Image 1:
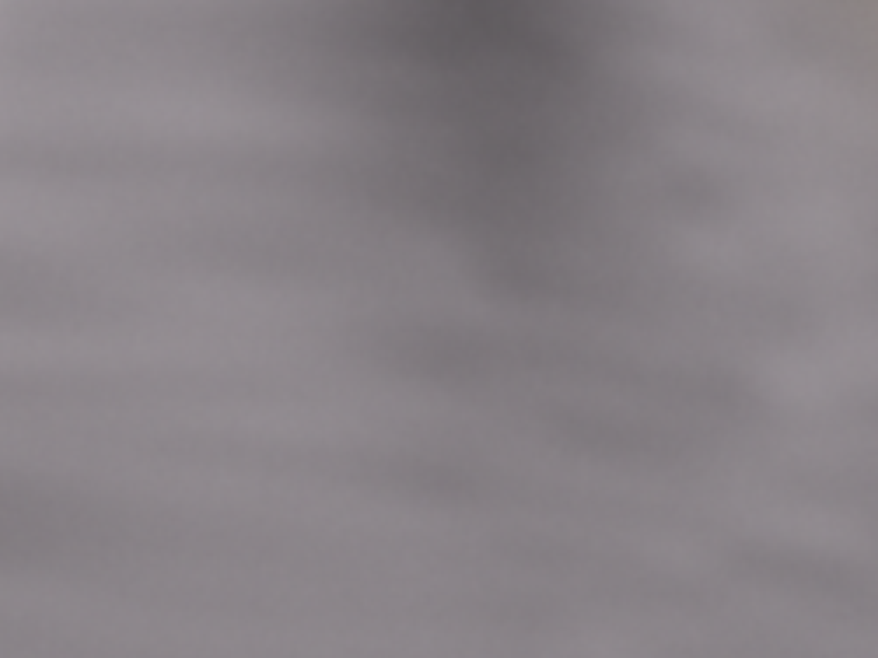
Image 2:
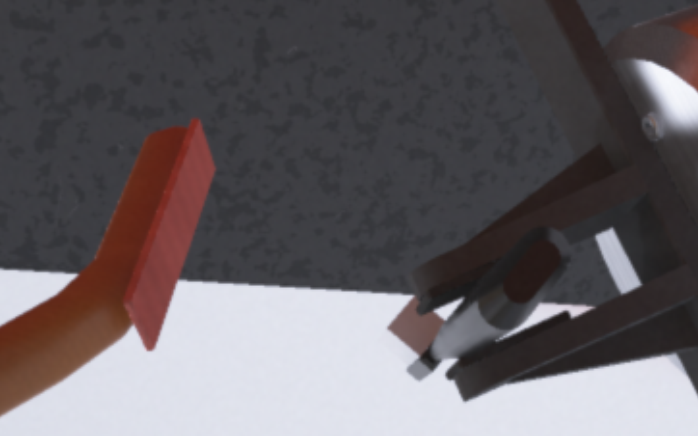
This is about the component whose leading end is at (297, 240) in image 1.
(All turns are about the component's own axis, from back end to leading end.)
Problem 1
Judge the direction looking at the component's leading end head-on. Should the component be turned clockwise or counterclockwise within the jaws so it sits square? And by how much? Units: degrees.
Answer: clockwise, 26°

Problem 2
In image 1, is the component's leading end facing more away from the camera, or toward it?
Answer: away

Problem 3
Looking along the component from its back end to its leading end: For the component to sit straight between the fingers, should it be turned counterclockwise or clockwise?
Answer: counterclockwise
